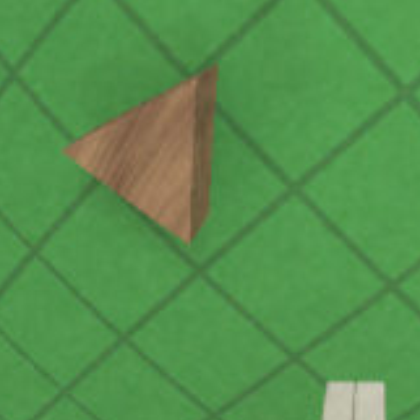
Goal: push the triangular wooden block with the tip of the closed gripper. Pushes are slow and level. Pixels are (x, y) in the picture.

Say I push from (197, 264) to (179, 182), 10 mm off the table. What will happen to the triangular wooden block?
It slides, and turns counterclockwise by about 20° (seen from above).
